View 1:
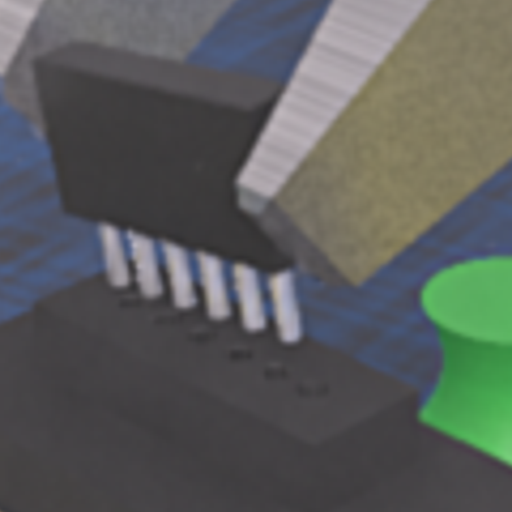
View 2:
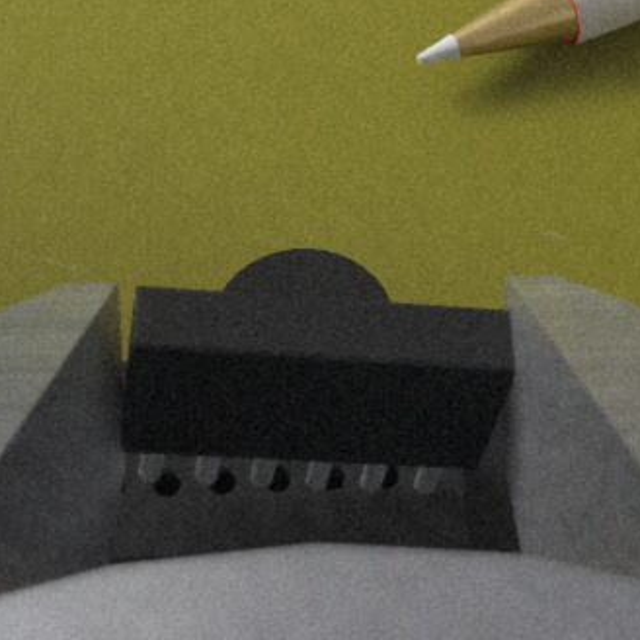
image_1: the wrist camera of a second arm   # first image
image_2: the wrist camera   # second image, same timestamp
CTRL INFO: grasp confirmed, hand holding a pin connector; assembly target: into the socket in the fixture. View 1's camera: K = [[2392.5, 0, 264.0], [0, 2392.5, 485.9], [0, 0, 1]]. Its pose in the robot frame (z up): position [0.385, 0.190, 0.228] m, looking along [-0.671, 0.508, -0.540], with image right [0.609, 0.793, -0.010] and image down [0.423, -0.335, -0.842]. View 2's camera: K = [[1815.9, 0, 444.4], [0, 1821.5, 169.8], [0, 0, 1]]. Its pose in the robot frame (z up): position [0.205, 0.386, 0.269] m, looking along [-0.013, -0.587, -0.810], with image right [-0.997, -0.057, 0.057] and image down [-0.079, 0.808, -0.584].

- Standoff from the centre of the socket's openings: 2.1 mm
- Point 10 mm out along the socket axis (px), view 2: [246, 429]
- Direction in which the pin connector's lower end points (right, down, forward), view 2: [-0.20, 0.63, 0.75]
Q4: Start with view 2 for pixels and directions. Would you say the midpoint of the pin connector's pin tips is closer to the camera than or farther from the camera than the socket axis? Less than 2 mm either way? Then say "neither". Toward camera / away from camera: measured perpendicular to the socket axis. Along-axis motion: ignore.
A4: neither
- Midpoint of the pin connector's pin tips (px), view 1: [202, 308]
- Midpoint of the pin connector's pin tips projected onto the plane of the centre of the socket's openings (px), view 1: [203, 327]
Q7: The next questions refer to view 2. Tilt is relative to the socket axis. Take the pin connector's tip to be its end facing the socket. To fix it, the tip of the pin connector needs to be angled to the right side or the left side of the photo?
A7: It needs to be angled to the right side.
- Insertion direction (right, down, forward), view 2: [-0.06, 0.58, 0.81]
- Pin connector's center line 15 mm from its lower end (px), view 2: [312, 390]
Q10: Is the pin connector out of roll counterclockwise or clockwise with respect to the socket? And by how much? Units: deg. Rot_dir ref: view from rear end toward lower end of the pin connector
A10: 1° clockwise
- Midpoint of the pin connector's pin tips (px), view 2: [289, 479]
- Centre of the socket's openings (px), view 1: [220, 343]
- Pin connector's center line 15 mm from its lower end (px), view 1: [176, 167]
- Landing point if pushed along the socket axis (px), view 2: [289, 489]
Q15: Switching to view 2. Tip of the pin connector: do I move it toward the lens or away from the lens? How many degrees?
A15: Away from the lens, 3°
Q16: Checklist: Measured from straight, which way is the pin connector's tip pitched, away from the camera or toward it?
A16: The tip is pitched 3° toward the camera.
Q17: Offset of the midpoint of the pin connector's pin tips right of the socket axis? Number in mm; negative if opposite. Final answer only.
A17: 3.6
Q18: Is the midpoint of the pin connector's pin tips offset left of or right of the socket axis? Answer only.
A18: Right
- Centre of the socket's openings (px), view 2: [250, 479]
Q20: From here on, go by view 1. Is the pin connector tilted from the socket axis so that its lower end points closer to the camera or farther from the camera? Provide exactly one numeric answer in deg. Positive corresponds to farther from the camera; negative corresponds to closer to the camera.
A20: -4
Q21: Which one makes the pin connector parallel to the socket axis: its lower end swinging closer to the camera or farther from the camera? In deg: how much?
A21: 4° farther
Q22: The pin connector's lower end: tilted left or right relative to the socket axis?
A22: Right
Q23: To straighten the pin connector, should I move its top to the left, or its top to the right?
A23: Top to the right
